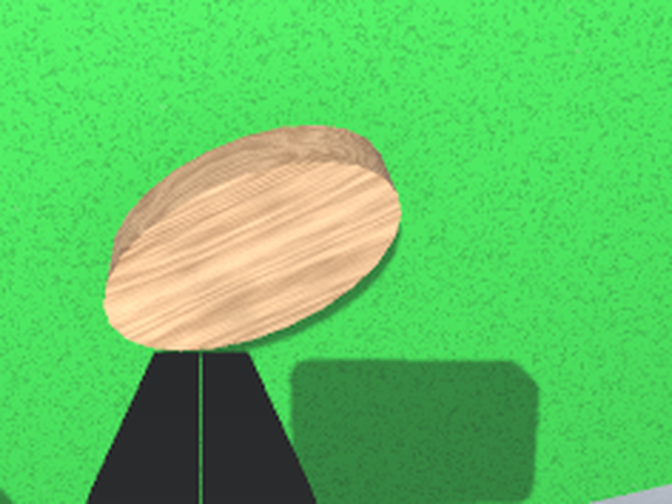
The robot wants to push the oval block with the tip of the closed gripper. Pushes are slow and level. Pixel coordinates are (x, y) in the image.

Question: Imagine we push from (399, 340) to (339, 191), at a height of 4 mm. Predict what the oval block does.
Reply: It slides, and turns counterclockwise by about 30° (seen from above).

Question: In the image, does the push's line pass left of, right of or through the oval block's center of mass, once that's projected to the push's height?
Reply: Right of it

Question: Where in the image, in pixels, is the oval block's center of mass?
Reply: (247, 238)
